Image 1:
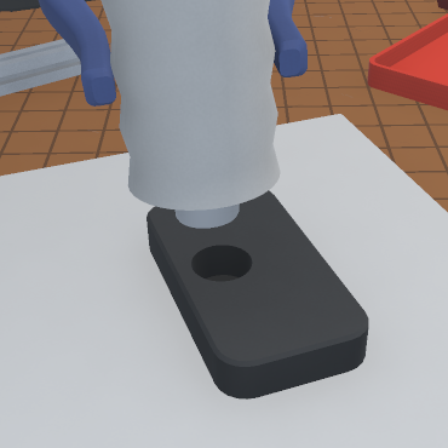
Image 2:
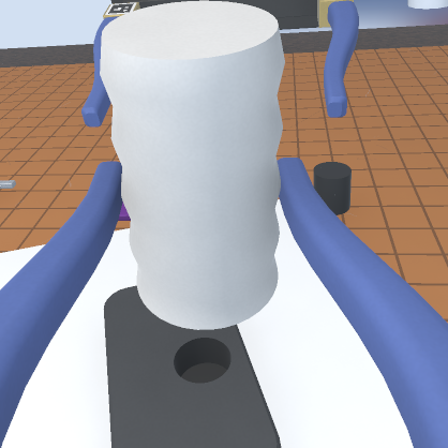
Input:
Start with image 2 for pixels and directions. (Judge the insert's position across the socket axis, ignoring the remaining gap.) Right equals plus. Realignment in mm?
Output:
-4.2 mm
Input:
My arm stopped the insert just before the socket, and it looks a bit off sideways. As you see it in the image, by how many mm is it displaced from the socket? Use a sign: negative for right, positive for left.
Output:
-4.2 mm
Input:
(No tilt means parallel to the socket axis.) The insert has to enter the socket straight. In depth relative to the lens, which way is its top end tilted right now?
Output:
Toward the lens
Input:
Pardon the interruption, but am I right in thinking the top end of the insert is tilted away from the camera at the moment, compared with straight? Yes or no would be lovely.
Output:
No
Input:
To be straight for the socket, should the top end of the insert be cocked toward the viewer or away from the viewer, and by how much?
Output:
Away from the viewer, 6°
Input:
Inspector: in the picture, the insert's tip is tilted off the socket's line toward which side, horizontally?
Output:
Left
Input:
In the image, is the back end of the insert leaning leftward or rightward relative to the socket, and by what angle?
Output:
Rightward, 2°
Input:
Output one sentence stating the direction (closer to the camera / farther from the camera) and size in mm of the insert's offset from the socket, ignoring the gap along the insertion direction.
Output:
The insert is 3.6 mm farther from the camera.
